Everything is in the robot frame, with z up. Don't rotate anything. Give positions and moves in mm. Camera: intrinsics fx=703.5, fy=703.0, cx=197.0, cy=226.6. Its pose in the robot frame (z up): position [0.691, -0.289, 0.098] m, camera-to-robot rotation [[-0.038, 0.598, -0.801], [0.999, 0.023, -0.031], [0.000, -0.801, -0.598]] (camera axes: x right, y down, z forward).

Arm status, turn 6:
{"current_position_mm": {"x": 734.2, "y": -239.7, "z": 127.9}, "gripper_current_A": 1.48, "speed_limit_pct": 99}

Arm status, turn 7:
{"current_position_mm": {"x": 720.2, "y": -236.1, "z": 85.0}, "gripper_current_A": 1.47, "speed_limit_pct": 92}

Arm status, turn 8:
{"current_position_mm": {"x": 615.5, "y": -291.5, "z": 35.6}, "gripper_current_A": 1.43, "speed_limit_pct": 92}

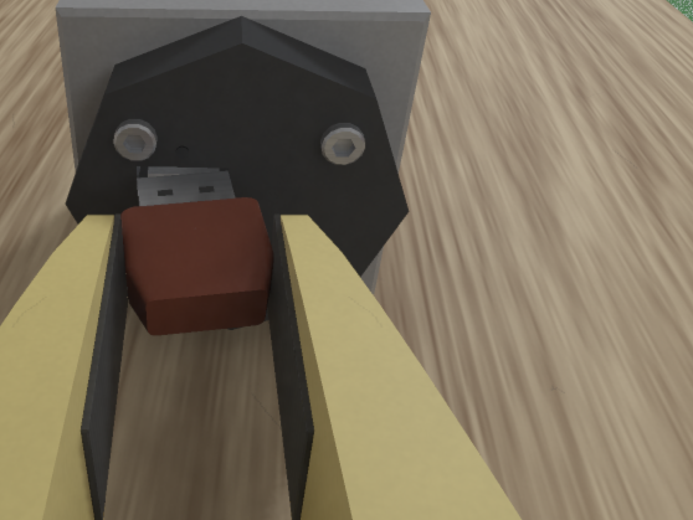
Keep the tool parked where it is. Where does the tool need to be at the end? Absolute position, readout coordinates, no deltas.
{"x": 615.5, "y": -291.5, "z": 35.6}
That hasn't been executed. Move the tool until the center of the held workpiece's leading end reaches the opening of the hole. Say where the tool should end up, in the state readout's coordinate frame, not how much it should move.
{"x": 614.1, "y": -291.5, "z": 35.5}
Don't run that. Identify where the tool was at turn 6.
{"x": 734.2, "y": -239.7, "z": 127.9}
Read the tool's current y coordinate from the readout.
-291.5
